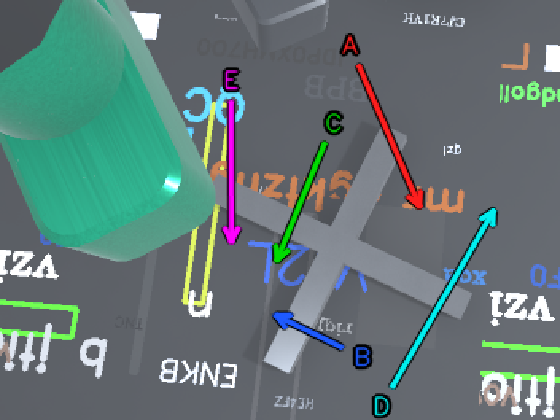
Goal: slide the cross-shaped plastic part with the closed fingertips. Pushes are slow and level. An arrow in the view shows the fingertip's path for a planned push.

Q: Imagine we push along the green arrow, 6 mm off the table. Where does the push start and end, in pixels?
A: From [324, 143] to [277, 260]

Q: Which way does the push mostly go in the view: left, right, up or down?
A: down

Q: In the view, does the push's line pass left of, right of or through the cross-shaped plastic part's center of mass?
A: Left of it

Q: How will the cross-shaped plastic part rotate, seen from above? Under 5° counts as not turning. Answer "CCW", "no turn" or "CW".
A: CCW
